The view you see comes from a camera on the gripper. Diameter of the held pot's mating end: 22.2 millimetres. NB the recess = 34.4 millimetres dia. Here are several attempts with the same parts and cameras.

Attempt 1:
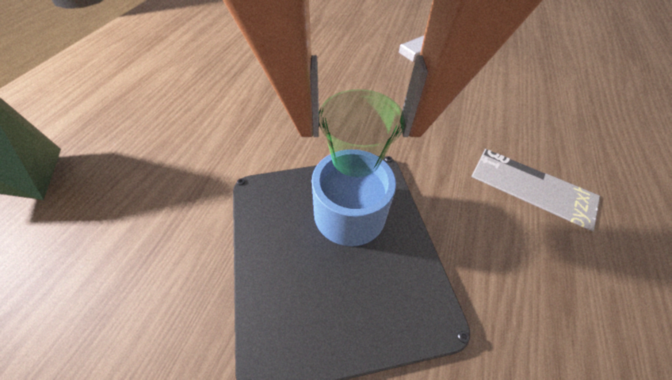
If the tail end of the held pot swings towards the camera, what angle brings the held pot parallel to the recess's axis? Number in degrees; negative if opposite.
0
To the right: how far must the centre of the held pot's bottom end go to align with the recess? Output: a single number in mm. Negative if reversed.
0
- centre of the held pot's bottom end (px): [356, 157]
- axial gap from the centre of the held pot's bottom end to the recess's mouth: 16 mm

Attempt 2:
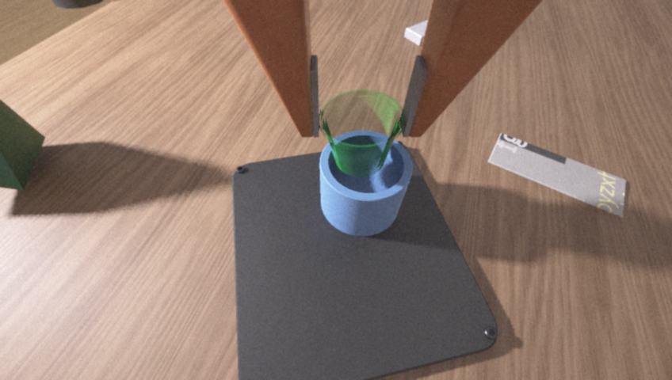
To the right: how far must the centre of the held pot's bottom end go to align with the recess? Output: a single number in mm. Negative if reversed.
+3
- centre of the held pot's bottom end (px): [360, 157]
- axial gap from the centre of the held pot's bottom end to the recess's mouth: 1 mm

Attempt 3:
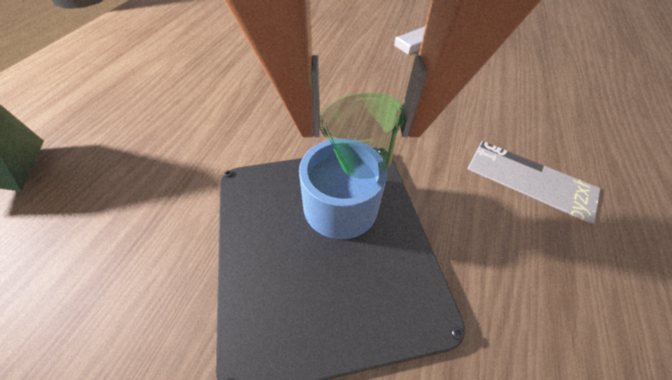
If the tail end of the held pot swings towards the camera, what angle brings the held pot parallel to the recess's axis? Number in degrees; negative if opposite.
+5
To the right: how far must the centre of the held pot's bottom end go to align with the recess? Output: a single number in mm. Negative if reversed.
-10
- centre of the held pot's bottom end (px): [365, 161]
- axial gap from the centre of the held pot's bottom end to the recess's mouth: 9 mm

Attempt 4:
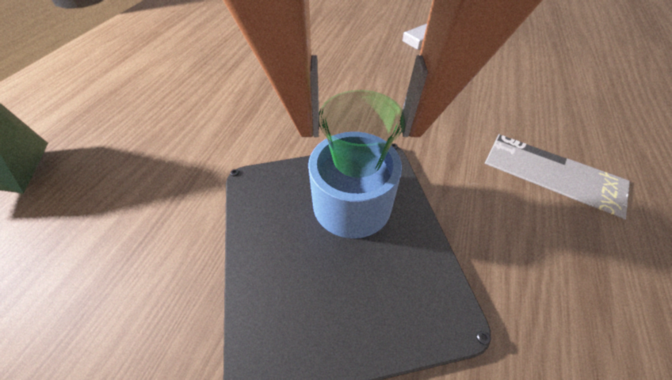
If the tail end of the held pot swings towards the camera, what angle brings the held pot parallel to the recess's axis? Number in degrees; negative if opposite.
0
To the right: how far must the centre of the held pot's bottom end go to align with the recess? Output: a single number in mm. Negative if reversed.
-1
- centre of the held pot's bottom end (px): [357, 158]
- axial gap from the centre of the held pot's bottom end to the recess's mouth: 0 mm

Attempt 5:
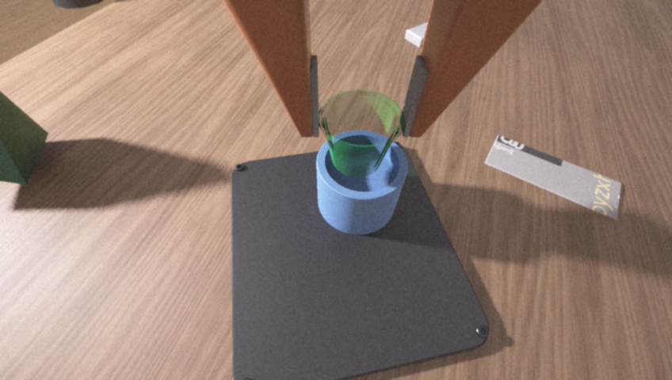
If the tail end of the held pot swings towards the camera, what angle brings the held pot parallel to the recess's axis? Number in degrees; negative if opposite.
0
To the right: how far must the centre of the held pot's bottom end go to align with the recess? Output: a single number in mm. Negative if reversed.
+3
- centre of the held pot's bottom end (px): [356, 157]
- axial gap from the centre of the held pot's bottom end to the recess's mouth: 2 mm

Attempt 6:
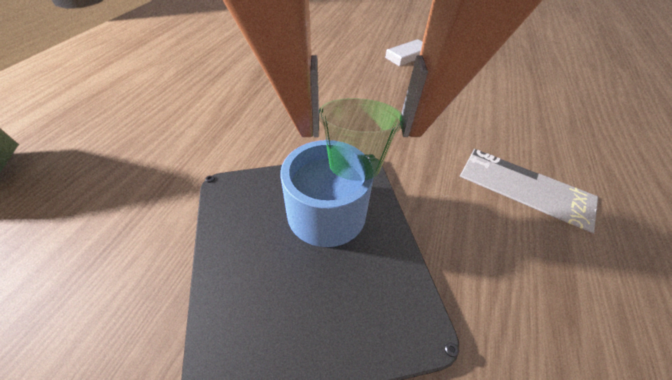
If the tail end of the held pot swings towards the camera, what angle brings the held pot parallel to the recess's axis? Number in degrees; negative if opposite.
+13
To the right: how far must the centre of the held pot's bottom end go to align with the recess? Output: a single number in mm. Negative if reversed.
-12
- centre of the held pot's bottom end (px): [354, 166]
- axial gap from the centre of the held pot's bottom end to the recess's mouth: 3 mm
